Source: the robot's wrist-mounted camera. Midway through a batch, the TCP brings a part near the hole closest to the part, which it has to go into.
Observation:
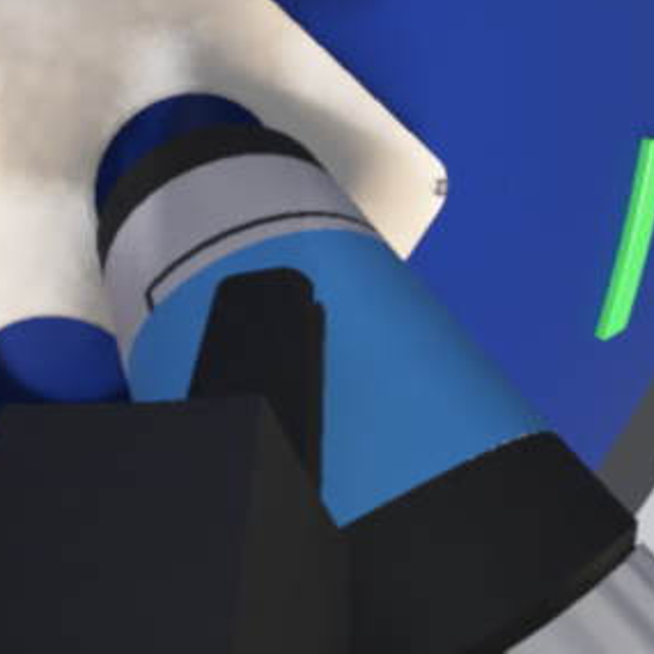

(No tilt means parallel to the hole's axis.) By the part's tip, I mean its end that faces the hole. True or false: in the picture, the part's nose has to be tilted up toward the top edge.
False

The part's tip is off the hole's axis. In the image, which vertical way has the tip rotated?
Up

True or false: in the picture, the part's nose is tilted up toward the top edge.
True

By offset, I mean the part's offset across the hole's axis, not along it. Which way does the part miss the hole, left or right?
left

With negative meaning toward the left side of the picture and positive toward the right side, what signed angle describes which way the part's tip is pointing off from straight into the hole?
+3°

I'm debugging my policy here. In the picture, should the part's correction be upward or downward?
Downward
